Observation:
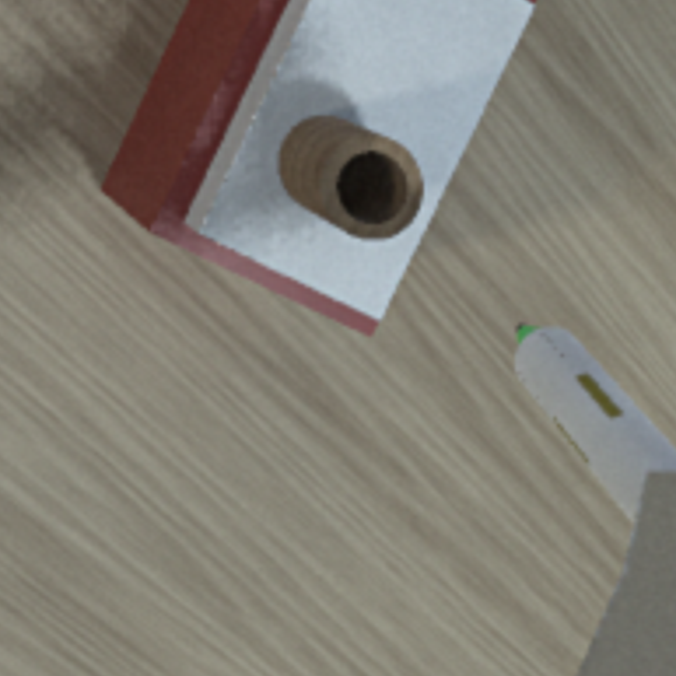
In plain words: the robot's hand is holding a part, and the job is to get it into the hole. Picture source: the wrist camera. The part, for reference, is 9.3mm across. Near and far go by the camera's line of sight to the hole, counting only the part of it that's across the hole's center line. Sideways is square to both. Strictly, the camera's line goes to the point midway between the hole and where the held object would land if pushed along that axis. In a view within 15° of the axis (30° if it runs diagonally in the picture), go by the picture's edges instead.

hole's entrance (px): [372, 188]
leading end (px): [520, 326]
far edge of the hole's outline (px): [404, 205]
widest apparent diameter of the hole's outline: 74 px
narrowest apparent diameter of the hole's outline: 70 px
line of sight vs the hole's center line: 19°
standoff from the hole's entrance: 35.6 mm
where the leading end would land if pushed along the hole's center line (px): [434, 277]
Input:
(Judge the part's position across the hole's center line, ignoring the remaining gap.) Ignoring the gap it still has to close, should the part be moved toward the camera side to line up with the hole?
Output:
Yes
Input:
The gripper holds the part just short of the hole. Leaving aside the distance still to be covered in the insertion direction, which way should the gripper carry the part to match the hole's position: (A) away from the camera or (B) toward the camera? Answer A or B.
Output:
B
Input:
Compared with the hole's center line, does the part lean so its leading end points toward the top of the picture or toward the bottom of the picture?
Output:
up
